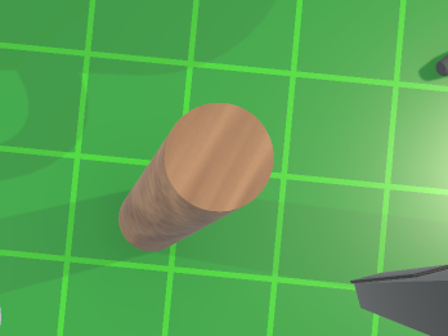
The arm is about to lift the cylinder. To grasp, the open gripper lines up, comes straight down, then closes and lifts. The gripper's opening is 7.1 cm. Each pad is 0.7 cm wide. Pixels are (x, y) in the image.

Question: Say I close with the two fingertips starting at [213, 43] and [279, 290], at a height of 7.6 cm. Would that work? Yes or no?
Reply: No
